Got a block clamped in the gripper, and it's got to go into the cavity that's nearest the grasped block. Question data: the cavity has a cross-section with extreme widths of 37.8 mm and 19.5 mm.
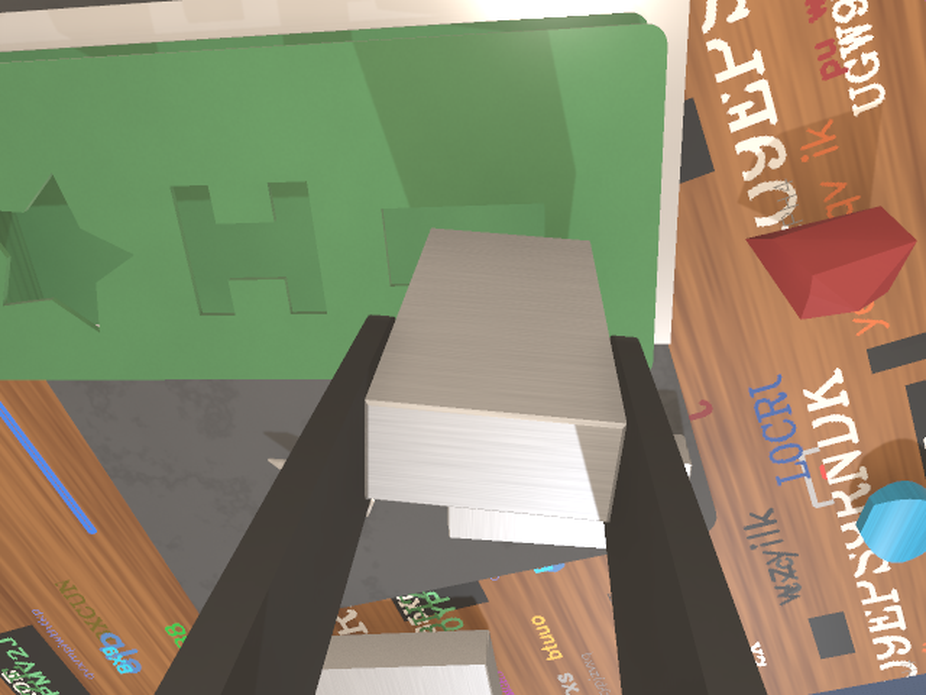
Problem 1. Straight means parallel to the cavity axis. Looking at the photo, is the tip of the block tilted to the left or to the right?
To the left.

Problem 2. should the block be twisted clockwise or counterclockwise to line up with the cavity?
counterclockwise

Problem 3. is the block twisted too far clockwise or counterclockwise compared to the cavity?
clockwise

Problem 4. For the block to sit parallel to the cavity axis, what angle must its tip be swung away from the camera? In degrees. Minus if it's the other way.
-1

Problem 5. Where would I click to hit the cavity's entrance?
x=464, y=246

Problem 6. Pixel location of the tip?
x=507, y=268

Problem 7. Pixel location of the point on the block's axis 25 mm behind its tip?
x=503, y=314

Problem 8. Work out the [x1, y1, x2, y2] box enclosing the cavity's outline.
[381, 203, 545, 286]

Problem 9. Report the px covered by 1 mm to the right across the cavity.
4.2

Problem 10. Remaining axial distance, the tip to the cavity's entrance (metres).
0.010 m

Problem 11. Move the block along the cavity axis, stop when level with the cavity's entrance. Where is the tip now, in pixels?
x=509, y=252
